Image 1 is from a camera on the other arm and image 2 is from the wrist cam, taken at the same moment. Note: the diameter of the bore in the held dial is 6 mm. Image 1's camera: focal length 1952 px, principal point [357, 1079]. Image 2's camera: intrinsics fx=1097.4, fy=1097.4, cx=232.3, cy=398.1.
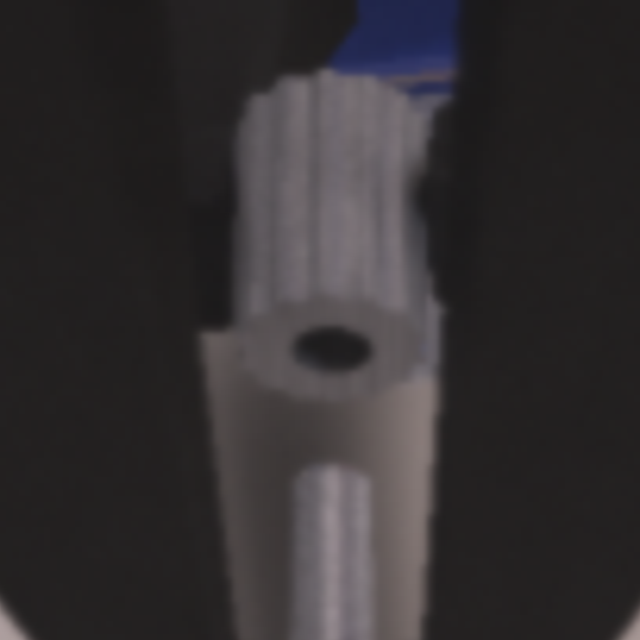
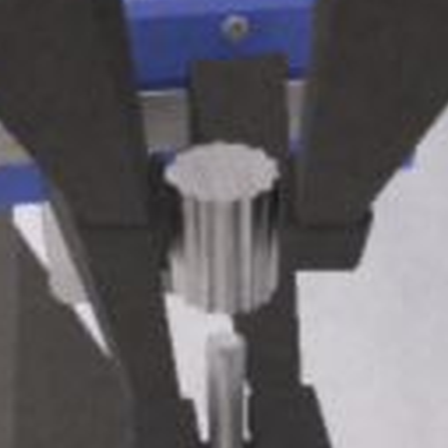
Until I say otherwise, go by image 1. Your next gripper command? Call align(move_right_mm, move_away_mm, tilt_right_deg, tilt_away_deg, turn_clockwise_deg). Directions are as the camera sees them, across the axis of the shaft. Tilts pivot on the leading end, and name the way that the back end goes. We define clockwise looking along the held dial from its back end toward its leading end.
align(0.0, -0.1, 0, 0, 0)
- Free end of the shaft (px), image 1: [331, 477]
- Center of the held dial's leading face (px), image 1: [331, 350]
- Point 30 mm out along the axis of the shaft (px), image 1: [332, 105]
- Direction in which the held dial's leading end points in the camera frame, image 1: [0.00, 0.98, -0.19]
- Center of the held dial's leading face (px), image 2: [224, 283]
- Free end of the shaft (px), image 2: [225, 339]
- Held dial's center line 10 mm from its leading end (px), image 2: [223, 221]
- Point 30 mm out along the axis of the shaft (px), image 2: [222, 153]
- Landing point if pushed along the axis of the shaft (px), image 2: [225, 339]
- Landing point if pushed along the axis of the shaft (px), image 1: [331, 477]
